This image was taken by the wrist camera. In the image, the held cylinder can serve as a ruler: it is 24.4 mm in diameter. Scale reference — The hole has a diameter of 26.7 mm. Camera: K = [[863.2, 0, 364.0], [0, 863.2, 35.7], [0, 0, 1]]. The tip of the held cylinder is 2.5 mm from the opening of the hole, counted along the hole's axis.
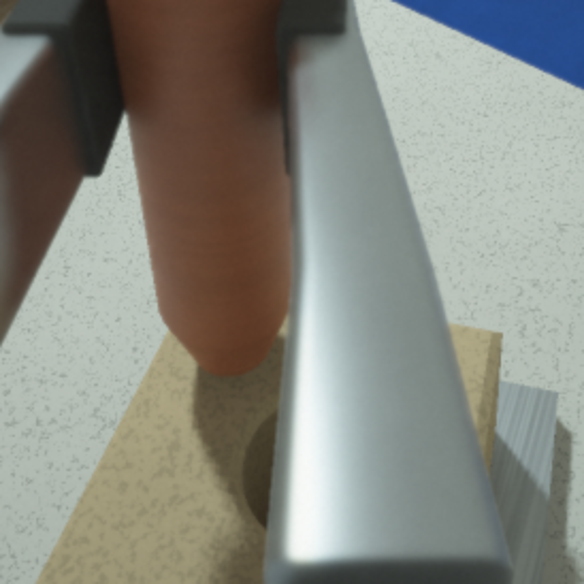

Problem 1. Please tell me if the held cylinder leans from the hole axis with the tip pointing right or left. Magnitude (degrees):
4 deg left

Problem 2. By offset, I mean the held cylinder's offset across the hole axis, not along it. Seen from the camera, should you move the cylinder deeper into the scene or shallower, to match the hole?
Shallower
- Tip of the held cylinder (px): [231, 341]
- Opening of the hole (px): [319, 458]
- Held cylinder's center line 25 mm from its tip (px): [223, 250]
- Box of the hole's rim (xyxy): [240, 387, 398, 541]
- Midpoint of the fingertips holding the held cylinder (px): [207, 24]
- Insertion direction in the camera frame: [0.05, 0.82, 0.57]
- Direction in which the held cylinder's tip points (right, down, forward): [-0.03, 0.82, 0.57]
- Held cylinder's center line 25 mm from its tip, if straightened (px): [212, 250]
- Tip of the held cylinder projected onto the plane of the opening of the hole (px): [233, 349]
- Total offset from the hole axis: 27.7 mm
